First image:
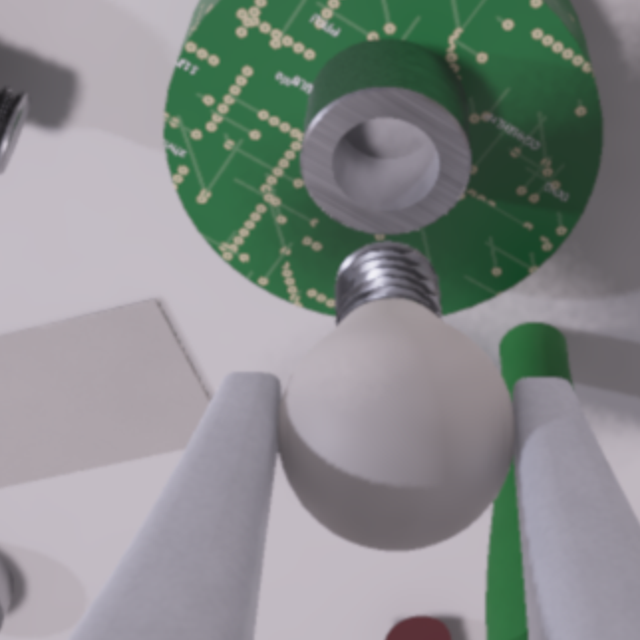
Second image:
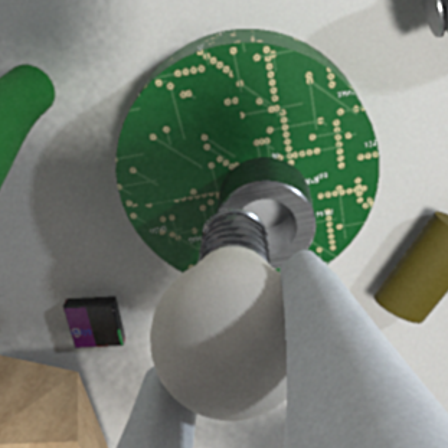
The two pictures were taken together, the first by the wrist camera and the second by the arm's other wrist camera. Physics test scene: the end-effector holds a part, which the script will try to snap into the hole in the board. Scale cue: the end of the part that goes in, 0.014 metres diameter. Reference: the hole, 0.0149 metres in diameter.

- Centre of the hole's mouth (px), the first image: [385, 165]
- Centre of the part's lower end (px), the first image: [386, 283]
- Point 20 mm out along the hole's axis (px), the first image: [382, 249]
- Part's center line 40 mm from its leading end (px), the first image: [399, 490]
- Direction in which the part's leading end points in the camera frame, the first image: [-0.04, -0.58, 0.82]
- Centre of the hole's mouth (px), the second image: [265, 228]
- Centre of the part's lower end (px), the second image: [235, 235]
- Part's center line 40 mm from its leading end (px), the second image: [230, 382]
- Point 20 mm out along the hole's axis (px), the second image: [267, 274]
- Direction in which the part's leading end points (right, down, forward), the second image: [-0.01, -0.60, 0.80]
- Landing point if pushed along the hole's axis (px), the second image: [236, 204]
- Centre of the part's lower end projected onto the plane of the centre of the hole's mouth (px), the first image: [388, 220]
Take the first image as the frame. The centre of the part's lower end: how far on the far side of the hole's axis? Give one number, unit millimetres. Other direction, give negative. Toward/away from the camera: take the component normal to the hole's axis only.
+9.1
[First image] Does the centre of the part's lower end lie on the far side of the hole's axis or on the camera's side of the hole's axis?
Far side
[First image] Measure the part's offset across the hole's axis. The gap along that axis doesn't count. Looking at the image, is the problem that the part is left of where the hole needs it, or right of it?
It's right of it.
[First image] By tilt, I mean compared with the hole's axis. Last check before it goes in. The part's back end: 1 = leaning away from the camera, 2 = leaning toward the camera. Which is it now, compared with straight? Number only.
2
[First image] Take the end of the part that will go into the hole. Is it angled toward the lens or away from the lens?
Away from the lens
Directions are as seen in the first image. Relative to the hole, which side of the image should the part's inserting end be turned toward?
Right
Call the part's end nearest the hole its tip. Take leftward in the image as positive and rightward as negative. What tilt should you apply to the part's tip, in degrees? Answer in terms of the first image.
-3°
